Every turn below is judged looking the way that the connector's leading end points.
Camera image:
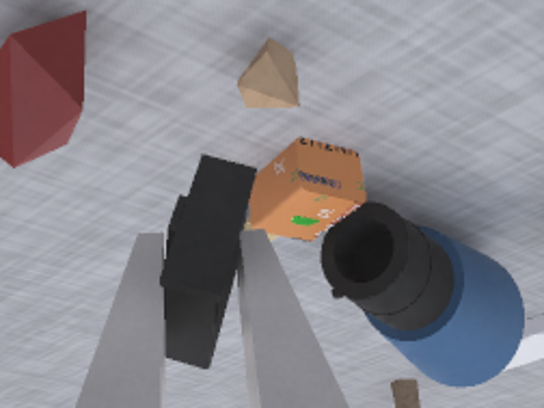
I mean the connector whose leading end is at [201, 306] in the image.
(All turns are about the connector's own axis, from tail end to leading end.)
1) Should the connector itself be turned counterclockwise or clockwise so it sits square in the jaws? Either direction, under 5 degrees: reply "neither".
counterclockwise
